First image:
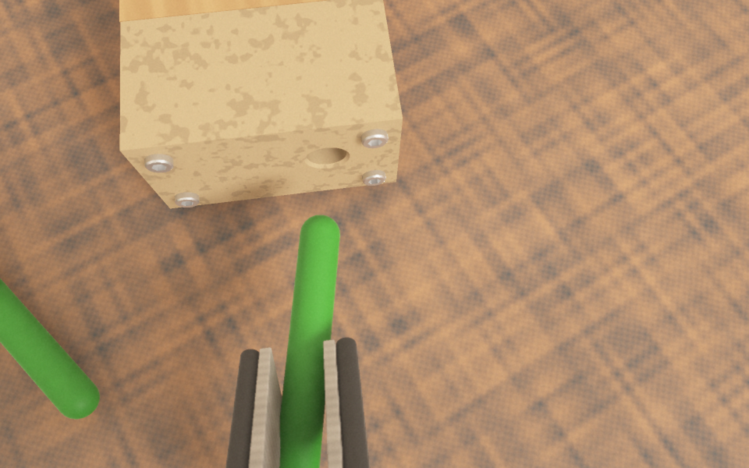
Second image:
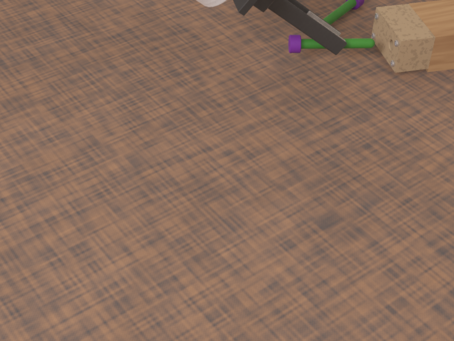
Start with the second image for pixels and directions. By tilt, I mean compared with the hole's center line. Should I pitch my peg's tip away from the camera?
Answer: Yes.
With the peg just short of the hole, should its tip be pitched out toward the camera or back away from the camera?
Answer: Back away from the camera
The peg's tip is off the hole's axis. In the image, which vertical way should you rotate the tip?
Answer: Up
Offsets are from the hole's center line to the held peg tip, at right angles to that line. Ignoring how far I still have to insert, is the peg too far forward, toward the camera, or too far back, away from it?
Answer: It's too far back.
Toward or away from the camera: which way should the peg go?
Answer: Toward the camera
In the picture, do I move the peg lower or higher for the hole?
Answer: Move it lower in the picture.
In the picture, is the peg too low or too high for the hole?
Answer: It's too high in the picture.
